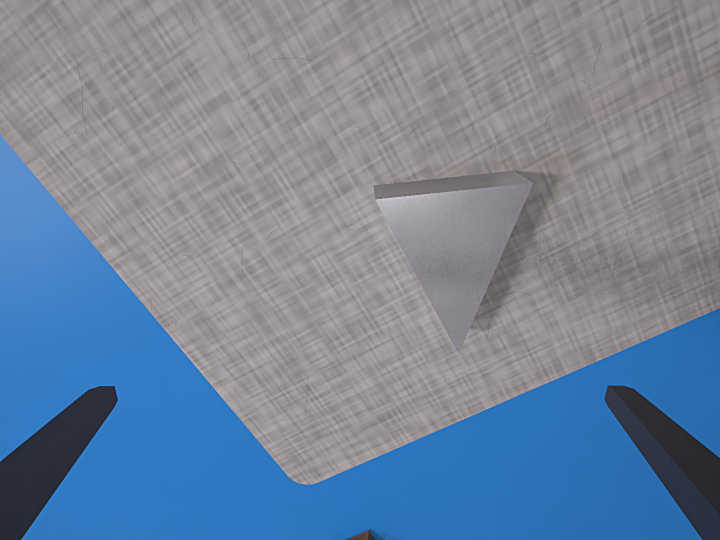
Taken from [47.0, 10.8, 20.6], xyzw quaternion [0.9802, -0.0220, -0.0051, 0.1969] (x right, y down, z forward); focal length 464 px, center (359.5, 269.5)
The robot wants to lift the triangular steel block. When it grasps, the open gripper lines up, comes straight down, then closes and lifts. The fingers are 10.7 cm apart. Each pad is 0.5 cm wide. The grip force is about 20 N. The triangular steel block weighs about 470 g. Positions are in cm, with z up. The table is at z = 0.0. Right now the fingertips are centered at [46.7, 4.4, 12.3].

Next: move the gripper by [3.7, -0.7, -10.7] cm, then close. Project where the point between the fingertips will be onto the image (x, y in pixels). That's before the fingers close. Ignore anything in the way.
[447, 249]

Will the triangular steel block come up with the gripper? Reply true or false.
true

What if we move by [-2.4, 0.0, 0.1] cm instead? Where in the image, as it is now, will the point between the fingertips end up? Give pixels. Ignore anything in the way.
[249, 399]
